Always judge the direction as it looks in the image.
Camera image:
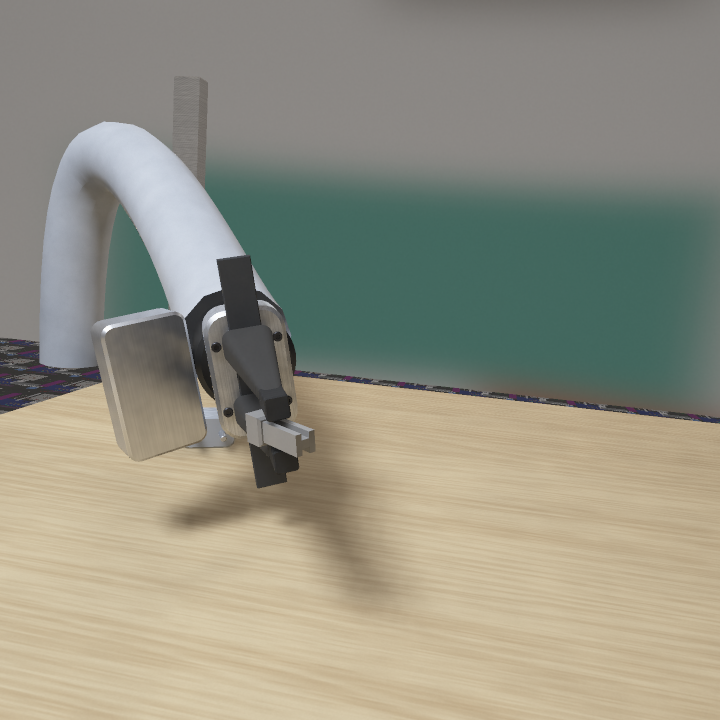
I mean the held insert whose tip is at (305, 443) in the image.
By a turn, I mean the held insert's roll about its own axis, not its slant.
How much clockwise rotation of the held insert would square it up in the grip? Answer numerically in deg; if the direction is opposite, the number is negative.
-4
